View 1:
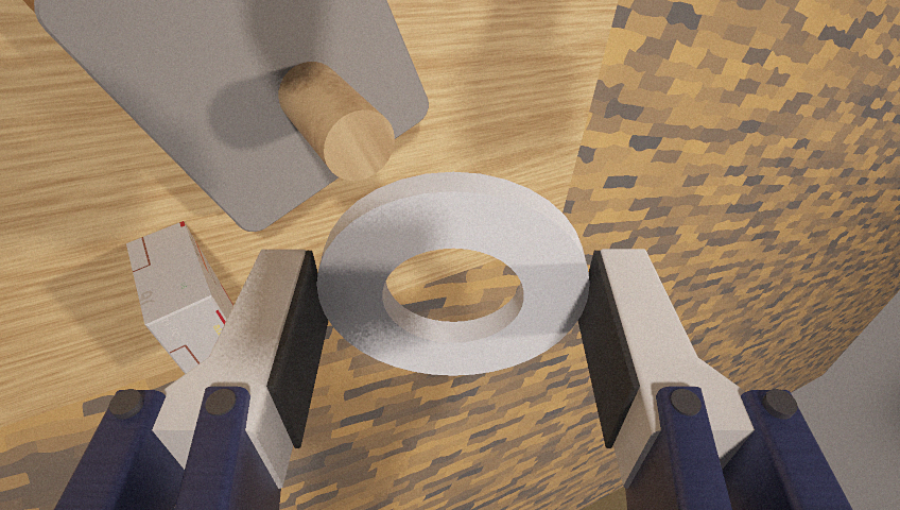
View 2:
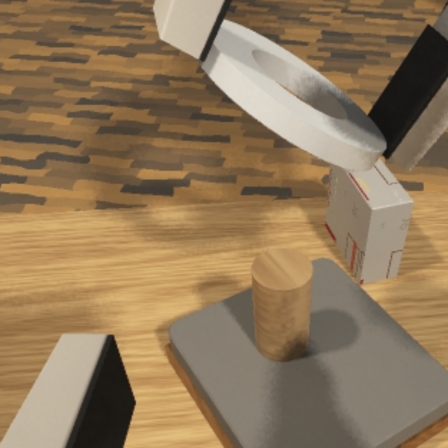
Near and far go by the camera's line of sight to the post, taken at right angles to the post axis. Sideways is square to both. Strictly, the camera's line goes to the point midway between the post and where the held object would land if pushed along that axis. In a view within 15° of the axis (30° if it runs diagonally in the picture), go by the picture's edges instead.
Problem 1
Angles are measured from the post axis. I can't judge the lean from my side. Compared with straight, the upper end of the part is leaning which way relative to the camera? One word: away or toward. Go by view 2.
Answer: away

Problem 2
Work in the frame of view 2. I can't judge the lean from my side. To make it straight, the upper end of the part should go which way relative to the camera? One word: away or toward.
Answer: toward

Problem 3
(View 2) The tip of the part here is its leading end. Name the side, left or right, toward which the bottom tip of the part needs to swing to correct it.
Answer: right

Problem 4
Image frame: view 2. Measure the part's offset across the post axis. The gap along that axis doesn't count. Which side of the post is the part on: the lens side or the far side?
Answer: the far side

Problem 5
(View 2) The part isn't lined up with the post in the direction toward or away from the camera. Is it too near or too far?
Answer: Too far

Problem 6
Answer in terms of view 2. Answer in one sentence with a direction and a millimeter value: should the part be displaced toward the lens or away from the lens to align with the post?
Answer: It should be displaced 6 mm toward the lens.

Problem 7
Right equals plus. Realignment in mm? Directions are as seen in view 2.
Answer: -2 mm
